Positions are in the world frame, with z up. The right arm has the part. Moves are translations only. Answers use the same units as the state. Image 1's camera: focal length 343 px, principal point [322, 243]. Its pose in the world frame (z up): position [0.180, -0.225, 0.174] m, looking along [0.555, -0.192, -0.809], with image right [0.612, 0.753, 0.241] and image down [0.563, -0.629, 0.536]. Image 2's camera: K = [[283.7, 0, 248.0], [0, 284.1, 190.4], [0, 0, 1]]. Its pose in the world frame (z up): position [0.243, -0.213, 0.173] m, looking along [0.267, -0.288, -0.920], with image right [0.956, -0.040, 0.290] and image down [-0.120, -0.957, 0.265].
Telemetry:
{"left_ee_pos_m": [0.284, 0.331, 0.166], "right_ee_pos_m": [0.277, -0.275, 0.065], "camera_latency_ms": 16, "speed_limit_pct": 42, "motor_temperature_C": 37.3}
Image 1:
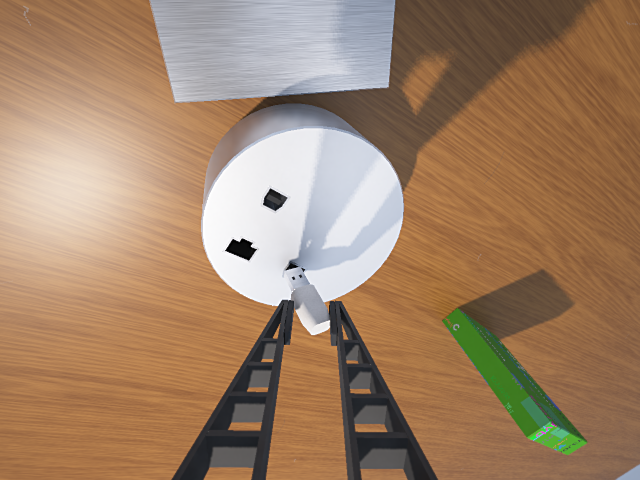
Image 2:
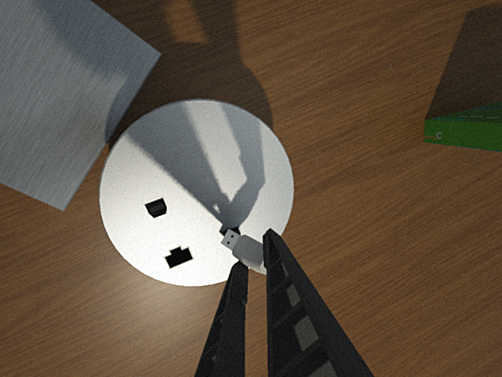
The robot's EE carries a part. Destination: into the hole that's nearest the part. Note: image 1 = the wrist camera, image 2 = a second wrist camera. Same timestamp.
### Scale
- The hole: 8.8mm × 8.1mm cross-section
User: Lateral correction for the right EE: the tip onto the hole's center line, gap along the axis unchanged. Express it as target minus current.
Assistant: [0.003, 0.000, 0.000]

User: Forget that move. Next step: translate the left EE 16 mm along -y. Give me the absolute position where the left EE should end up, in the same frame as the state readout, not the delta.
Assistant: [0.284, 0.315, 0.166]
